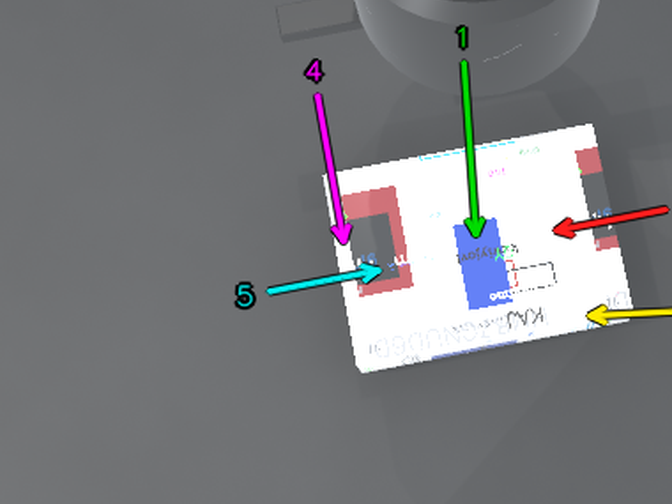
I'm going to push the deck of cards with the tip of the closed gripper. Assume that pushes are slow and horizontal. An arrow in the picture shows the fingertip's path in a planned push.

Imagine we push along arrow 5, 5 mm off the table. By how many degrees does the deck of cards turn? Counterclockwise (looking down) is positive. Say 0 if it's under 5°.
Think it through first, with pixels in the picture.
The push goes from (269, 291) to (377, 270).
In the picture, it goes mostly right.
The center of mass is at (477, 248).
The push's line passes through the center of mass.
Pushing right, through the center of mass, slides it with almost no turn.
Answer: 0
